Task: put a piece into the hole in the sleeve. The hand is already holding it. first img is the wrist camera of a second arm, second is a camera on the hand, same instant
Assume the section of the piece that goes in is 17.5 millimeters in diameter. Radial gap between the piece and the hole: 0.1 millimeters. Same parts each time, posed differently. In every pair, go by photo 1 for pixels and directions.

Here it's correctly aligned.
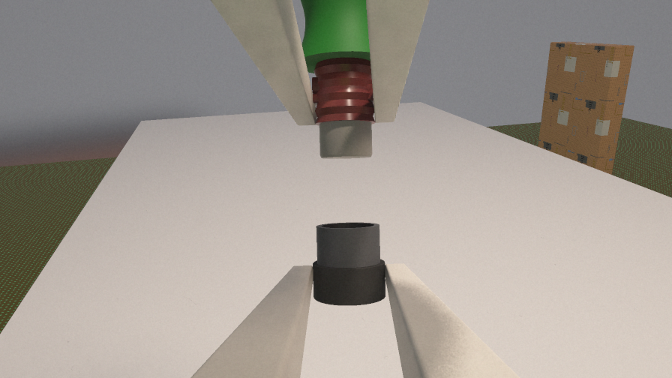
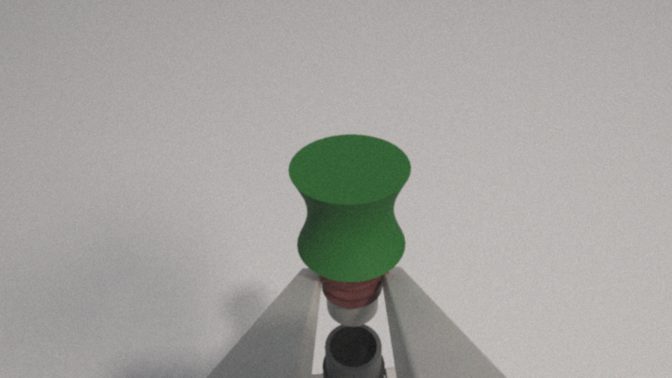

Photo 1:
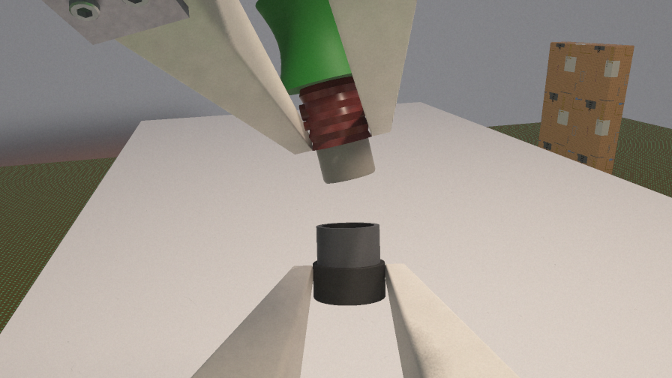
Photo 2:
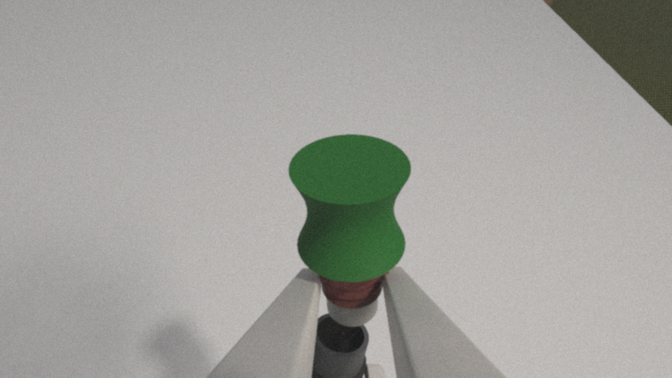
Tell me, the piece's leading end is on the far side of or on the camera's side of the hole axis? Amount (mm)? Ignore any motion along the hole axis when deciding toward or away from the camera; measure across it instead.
2.7 mm to the camera's side
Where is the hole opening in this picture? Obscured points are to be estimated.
(347, 225)
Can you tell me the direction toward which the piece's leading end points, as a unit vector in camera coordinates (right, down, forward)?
[0.23, 0.96, 0.13]

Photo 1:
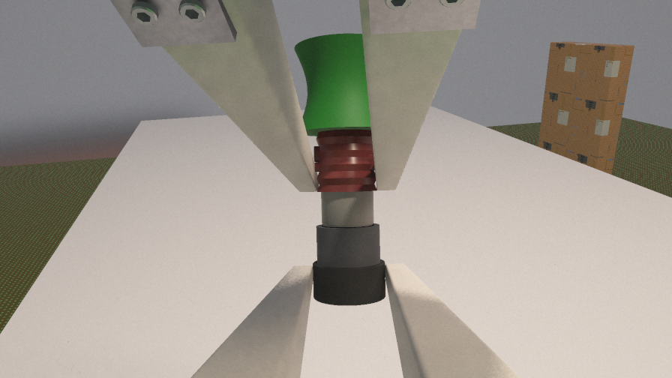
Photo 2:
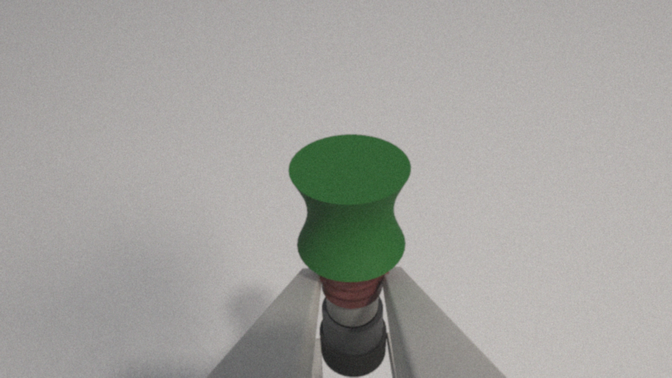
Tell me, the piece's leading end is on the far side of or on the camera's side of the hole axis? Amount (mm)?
0.1 mm to the far side
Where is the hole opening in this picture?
(347, 225)
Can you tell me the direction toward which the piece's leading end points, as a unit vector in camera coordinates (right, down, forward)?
[0.02, 1.00, 0.02]

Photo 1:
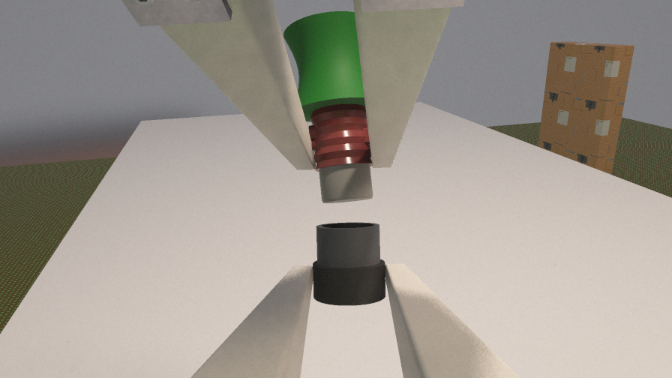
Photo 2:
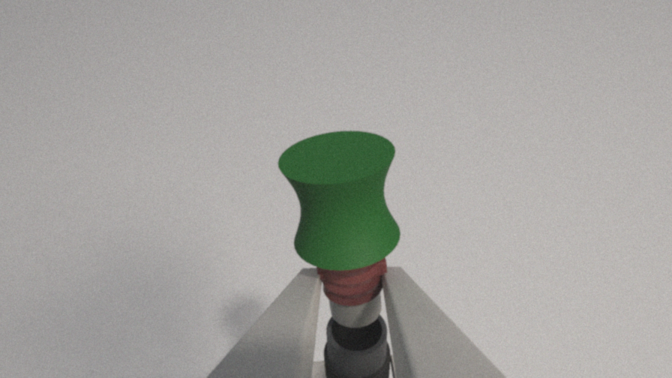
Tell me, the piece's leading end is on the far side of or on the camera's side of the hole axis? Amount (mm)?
1.9 mm to the far side
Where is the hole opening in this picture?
(347, 225)
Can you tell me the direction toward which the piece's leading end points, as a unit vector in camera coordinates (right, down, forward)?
[0.10, 0.99, -0.08]

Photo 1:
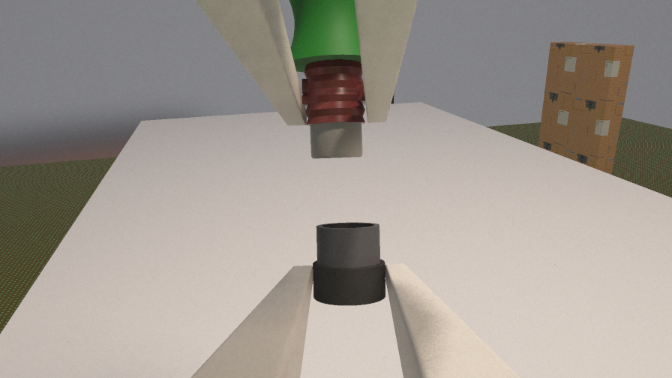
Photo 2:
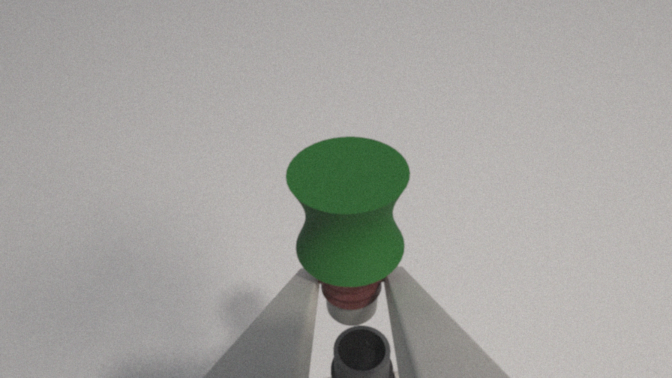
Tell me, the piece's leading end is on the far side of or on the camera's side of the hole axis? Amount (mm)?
2.4 mm to the far side
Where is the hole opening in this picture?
(347, 225)
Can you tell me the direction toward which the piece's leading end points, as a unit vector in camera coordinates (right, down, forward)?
[0.04, 1.00, 0.07]
